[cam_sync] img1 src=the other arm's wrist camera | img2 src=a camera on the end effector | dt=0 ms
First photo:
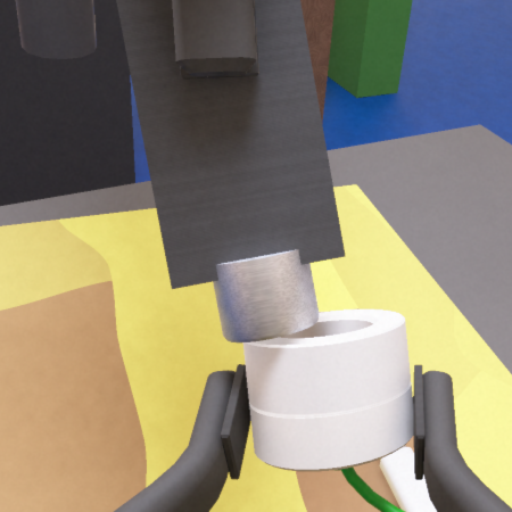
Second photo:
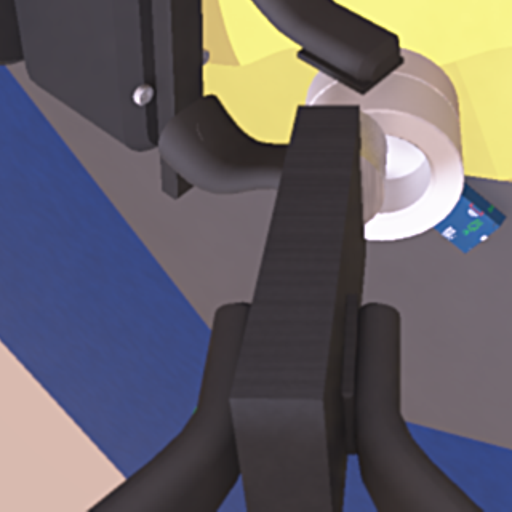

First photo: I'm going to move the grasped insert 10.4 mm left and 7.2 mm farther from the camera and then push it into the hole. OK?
Not yet. That move goes the wrong way. Tilt the grasped insert's back end 4° right, pivoting on its leading end. Shift the grasped insert 10.4 mm right and 7.2 mm farther from the camera. Then push it straight in.
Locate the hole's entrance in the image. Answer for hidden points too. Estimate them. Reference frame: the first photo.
(324, 325)
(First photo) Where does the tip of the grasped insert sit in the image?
(272, 328)
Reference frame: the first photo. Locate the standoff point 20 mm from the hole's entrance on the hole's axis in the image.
(315, 229)
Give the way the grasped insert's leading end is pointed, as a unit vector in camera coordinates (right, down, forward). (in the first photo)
[0.17, 0.98, 0.06]
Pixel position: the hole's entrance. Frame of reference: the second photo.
(379, 178)
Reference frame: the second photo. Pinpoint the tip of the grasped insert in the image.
(339, 144)
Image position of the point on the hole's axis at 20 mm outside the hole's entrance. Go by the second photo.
(376, 250)
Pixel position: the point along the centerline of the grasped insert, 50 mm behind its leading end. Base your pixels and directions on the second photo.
(310, 334)
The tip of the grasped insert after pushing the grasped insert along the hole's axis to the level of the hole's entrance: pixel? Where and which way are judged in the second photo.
(339, 138)
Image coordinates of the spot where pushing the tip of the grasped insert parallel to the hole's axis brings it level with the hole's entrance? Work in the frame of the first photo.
(273, 338)
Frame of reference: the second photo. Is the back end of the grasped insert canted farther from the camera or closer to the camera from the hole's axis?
Closer
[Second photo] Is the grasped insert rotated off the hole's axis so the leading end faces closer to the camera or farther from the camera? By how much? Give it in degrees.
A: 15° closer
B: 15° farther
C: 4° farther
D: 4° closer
C
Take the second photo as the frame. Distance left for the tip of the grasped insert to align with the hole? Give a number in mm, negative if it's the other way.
-8.3
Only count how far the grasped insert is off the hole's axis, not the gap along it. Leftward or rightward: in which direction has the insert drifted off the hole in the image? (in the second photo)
Leftward
